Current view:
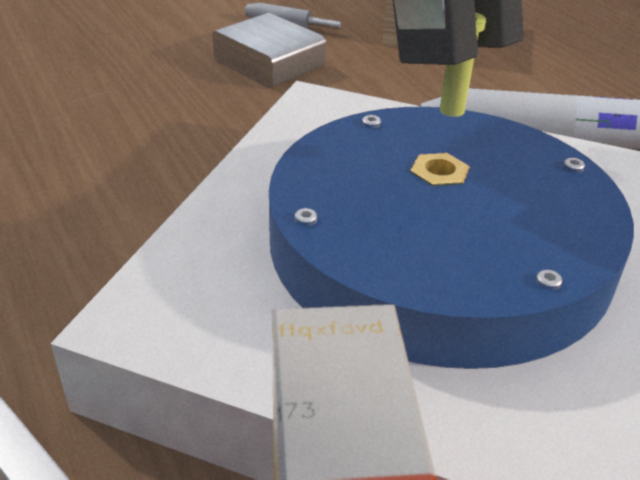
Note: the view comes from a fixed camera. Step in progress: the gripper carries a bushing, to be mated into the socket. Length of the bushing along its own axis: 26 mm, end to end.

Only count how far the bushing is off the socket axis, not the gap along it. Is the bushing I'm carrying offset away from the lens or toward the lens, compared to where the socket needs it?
It's offset away from the lens.

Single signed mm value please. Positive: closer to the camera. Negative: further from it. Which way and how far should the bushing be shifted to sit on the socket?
3.7

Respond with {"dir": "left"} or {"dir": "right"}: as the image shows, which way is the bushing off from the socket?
{"dir": "right"}

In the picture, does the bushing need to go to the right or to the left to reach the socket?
It needs to go to the left.
